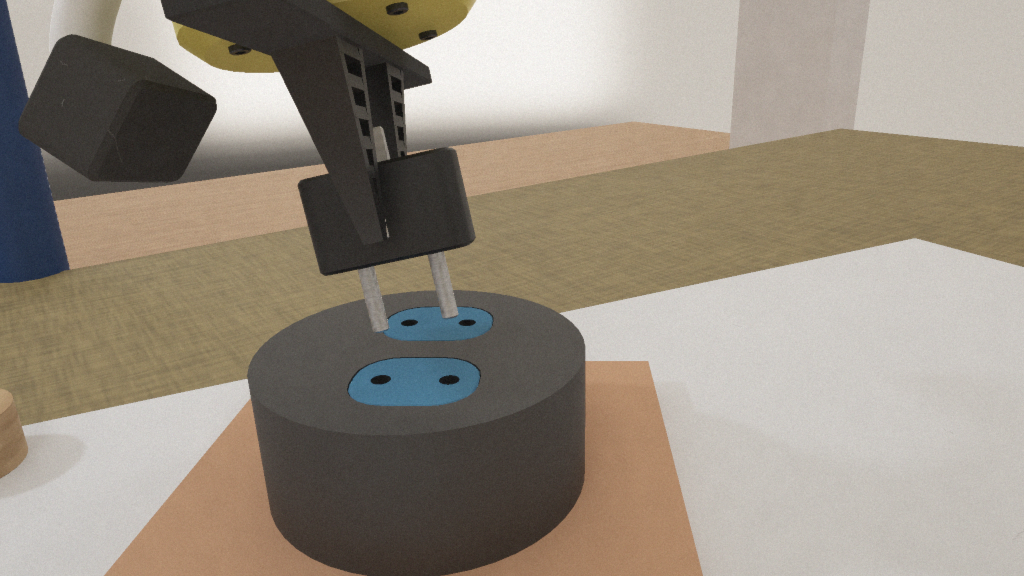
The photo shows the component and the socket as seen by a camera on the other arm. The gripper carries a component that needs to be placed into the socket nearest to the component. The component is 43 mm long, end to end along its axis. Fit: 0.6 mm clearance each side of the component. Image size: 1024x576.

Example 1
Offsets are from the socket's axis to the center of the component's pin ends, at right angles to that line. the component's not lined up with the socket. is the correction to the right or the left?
to the left
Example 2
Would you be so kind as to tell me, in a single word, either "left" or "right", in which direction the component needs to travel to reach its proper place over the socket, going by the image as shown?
left
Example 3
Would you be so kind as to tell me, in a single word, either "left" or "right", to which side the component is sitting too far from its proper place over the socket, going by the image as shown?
right
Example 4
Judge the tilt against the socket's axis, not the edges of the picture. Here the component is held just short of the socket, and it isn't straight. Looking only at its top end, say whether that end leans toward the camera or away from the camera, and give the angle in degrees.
Away from the camera, 13°
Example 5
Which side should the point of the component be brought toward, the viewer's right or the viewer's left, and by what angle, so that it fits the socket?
The viewer's left, 9°
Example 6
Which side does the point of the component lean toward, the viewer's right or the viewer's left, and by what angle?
The viewer's right, 9°
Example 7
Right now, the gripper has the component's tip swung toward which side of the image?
Right
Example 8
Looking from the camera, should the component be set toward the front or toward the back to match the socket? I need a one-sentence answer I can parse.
It should be set toward the back.
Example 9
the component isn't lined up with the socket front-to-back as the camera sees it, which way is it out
forward, toward the camera
